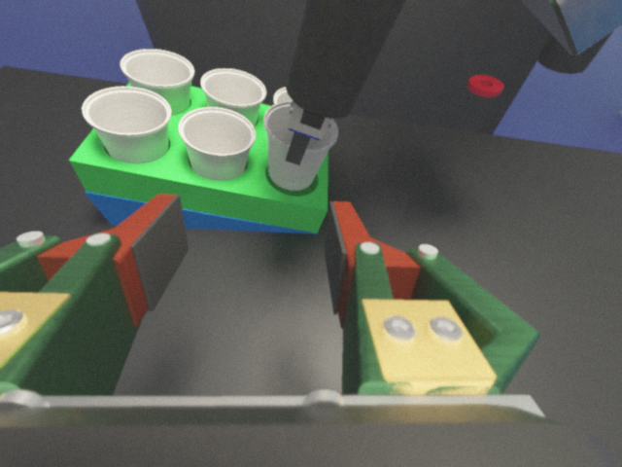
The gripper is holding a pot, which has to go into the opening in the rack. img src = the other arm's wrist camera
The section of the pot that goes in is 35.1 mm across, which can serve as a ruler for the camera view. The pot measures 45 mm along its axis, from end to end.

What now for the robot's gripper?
It's lined up and straight, so guide it straight in.

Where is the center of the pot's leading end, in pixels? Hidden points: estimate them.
(291, 173)

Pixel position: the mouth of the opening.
(292, 175)

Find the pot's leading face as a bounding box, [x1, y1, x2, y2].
[268, 157, 313, 190]

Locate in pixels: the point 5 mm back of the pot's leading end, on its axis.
(292, 168)

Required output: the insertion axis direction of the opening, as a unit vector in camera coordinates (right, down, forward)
[-0.24, 0.56, 0.79]

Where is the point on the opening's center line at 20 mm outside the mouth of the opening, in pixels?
(297, 156)

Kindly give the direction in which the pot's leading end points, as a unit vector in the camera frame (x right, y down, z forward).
[-0.21, 0.54, 0.81]

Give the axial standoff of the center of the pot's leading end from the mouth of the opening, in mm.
1.9

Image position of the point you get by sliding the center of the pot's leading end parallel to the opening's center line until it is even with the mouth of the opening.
(291, 175)
